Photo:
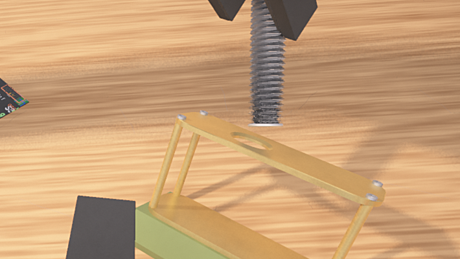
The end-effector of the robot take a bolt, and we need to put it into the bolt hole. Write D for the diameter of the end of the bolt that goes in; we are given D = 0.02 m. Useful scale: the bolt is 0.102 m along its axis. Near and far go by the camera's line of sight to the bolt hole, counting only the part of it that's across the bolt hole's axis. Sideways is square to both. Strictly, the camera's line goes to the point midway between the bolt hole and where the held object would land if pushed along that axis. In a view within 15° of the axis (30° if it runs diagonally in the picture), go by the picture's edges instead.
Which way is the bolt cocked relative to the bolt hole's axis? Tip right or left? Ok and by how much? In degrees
Right, 20 deg
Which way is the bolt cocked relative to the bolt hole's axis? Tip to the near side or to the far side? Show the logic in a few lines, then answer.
If it were straight, the bolt would be seen about 79° from end-on
It's seen about 91° from end-on
Its rear end leans 91 - 79 = 12° to the far side, so its tip points to the near side
Answer: Near side
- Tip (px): (265, 126)
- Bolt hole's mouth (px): (251, 140)
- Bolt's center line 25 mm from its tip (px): (266, 81)
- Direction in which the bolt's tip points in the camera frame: [0.00, 0.99, 0.11]
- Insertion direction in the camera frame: [-0.26, 0.88, 0.39]
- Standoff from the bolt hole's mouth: 7.9 mm
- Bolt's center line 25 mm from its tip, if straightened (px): (282, 83)
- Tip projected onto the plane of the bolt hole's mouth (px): (260, 139)
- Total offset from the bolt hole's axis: 10.5 mm
